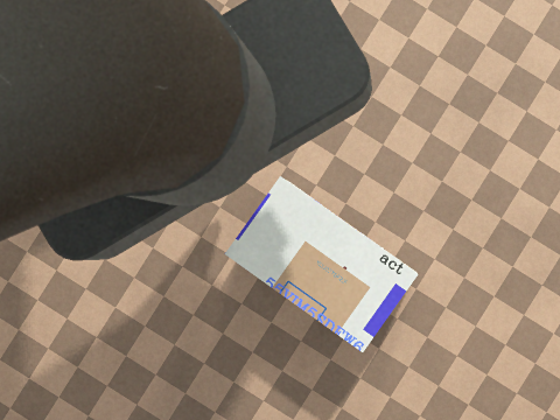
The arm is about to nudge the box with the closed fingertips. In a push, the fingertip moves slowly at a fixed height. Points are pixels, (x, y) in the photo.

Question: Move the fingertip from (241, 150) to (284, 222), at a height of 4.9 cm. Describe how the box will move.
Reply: It slides along with almost no turn.
